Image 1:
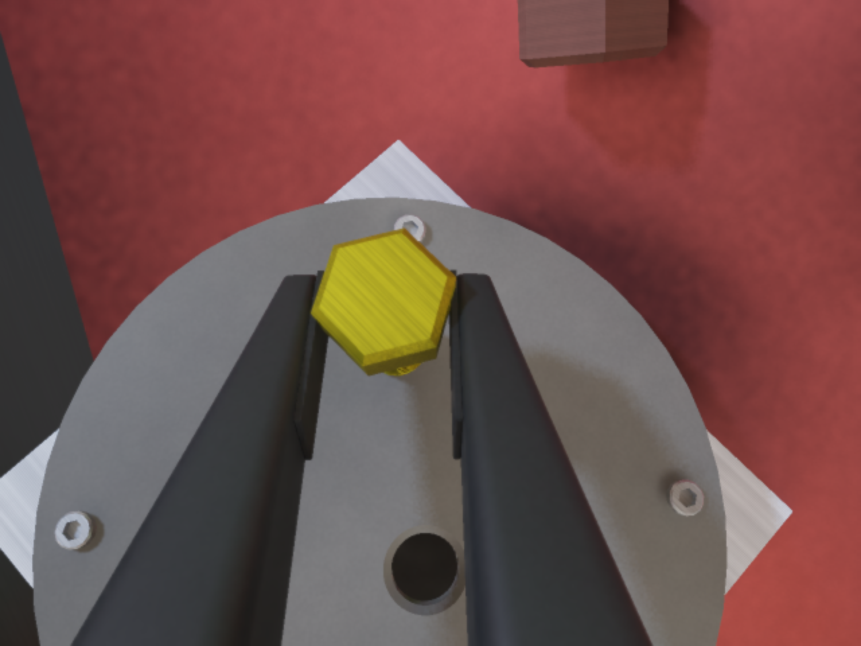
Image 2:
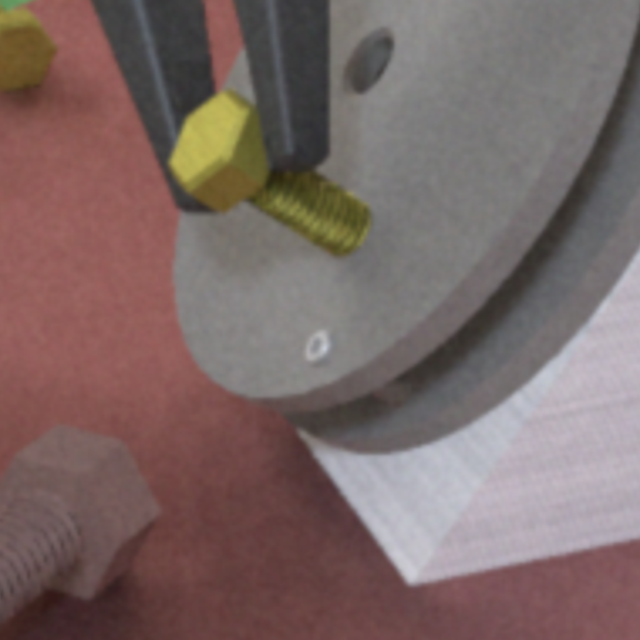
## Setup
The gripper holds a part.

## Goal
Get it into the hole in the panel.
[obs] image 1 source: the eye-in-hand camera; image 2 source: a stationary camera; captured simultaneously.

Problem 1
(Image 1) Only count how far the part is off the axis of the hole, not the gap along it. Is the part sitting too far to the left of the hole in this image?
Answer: Yes
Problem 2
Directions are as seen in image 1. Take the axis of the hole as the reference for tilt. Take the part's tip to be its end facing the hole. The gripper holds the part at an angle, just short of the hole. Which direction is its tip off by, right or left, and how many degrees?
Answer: Right, 3 degrees
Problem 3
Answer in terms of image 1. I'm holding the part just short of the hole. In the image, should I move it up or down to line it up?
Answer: down
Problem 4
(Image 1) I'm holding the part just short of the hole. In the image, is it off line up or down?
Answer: up
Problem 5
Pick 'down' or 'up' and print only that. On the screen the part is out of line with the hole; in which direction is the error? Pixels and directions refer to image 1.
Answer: up
